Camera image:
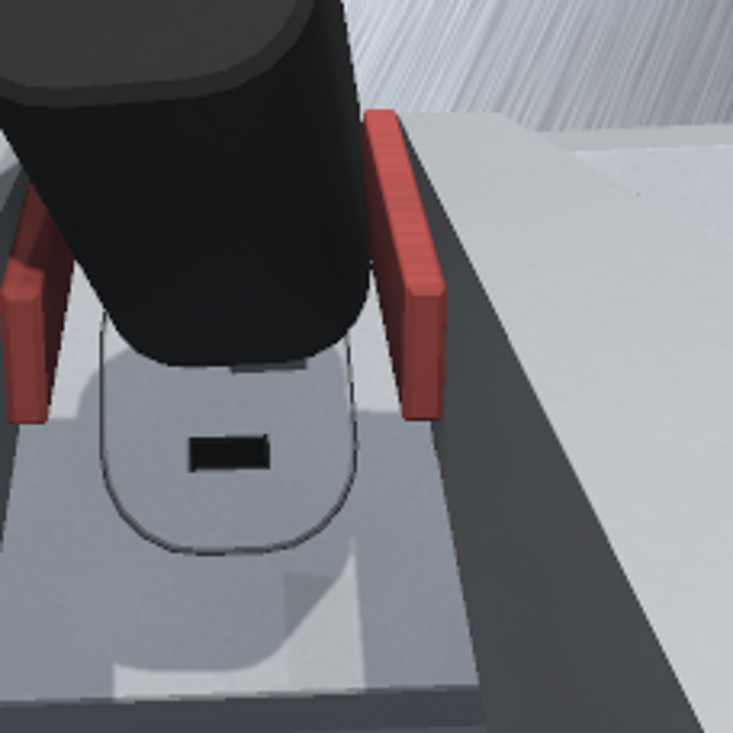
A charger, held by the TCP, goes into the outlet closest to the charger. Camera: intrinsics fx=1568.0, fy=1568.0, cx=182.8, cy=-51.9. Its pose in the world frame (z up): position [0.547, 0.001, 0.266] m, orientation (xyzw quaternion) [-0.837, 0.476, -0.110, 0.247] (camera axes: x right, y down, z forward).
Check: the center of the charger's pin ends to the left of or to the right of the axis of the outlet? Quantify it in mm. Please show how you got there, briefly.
Bottom at x=267, y=291, outlet at x=226, y=388
Gap along the axis ≈ 28.7 mm
Pushed straight in, it lands at x=268, y=386
Its miss has a component of 42.8 px right
Scale that way ≈ 9.93 px/mm
Offset = 42.8 / 9.93 = 4.3 mm
Answer: Right, 4.3 mm

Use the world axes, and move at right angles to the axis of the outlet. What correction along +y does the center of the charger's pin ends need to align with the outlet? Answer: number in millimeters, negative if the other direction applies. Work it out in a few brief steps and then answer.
Move right ≈ -4.3 mm, along [0.55, -0.83, 0.00]
Move to the far side ≈ -0.1 mm, along [0.83, 0.55, 0.00]
y: -4.3 × -0.83 + -0.1 × 0.55 = 3.5 mm
Answer: 3.5

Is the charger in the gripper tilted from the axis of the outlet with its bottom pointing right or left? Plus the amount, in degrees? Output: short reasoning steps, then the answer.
Bottom at x=267, y=291
30 mm back along its center line: x=213, y=130
If it were straight, that would be at x=265, y=147
The difference has a component of 50.7 px left
At about 14.47 px/mm, that's 50.7 / 14.47 = 3.5 mm
Its tail end leans asin(3.5 / 30) = 7° that way, so its bottom points right
Answer: Right, 7 degrees

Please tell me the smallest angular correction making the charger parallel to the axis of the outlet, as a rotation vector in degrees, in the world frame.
[7, 1, 0]

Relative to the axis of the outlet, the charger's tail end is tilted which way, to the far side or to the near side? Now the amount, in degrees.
Far side, 3 degrees

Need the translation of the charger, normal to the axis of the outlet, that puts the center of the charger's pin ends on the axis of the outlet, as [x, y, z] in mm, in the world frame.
[-2.4, 3.6, 0.0]

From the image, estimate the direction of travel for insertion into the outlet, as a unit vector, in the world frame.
[0.00, 0.00, -1.00]
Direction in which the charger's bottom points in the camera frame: [0.17, 0.55, 0.82]
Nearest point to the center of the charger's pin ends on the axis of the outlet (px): x=216, y=295
